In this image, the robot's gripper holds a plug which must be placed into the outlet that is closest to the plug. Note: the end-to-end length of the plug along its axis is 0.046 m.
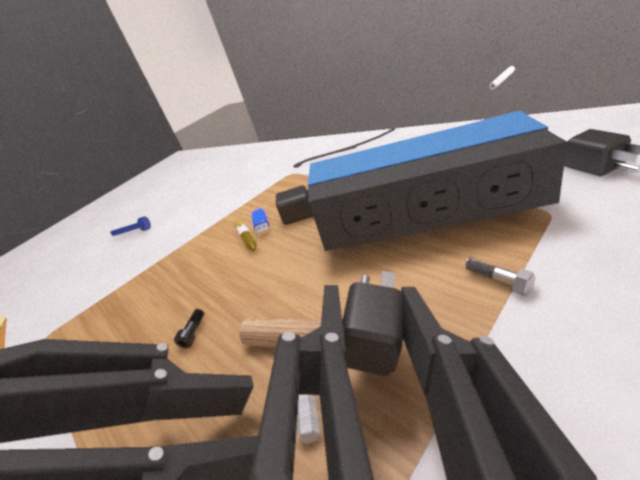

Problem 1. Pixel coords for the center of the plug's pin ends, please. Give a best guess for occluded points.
(376, 279)
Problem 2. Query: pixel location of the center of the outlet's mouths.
(365, 217)
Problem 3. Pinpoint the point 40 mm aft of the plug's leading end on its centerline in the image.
(369, 345)
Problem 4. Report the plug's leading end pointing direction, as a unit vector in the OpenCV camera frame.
[0.21, -0.58, 0.78]
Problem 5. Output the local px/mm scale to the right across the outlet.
1.5
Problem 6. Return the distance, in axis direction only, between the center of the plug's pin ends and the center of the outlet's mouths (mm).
61.8 mm
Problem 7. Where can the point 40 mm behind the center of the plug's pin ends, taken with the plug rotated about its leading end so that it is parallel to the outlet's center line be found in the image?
(388, 343)
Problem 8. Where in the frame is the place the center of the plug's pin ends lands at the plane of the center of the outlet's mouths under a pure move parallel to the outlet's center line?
(365, 217)
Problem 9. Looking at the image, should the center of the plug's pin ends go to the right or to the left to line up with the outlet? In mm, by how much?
0.0 mm
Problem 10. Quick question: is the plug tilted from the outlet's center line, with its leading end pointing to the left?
No
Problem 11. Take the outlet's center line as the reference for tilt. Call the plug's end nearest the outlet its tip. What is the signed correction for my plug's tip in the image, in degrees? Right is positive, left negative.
-12°
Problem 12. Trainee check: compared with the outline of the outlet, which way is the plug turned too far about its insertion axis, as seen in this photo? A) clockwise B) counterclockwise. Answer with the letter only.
A
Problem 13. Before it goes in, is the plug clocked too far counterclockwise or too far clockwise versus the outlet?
clockwise
